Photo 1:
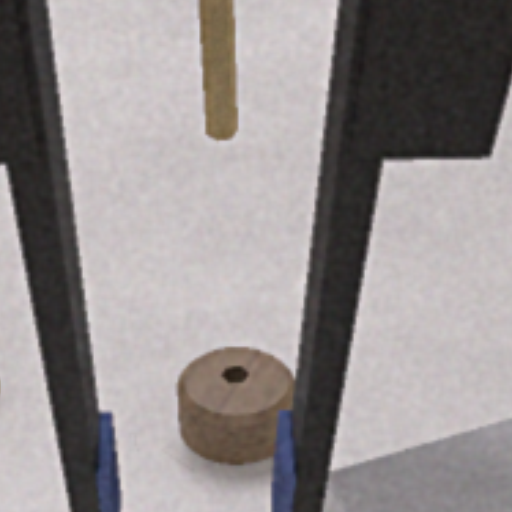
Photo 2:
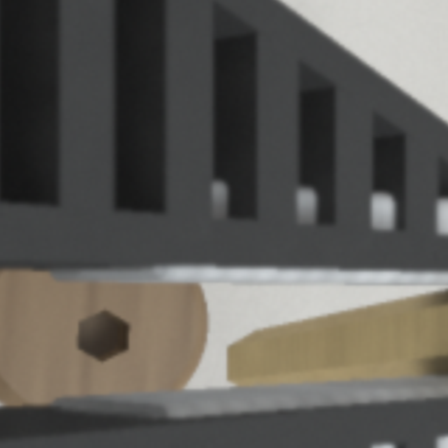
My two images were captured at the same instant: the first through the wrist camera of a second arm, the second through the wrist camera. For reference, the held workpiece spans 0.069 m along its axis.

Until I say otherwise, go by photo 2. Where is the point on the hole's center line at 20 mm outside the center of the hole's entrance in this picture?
(131, 338)

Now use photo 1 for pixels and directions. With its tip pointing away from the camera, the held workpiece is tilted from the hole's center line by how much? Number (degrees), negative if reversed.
+4

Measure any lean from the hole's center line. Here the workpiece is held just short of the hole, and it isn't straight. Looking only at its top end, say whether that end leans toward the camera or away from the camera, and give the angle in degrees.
Toward the camera, 4°

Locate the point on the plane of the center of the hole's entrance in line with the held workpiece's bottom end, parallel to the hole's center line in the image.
(224, 367)

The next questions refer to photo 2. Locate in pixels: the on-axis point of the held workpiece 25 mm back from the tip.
(330, 352)

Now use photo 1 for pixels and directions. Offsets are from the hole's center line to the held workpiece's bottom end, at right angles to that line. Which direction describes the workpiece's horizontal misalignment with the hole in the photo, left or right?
Left

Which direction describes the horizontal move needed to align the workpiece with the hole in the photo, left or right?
Right

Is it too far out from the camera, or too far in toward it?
Too far out from the camera, 2.9 mm.

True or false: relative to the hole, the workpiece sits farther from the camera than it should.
True

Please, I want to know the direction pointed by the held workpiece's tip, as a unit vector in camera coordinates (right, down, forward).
[0.08, 0.63, 0.77]

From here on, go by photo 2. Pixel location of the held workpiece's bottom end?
(256, 363)

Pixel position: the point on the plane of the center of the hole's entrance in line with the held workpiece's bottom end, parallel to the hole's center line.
(131, 346)

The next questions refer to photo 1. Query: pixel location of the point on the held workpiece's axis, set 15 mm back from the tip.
(219, 68)

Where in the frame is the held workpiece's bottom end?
(222, 133)

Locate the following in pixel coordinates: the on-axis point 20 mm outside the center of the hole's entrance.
(235, 312)

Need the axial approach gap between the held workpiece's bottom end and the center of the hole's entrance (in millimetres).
66.2 mm

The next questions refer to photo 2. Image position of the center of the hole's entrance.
(103, 335)

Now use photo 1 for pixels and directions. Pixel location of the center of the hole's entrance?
(235, 374)
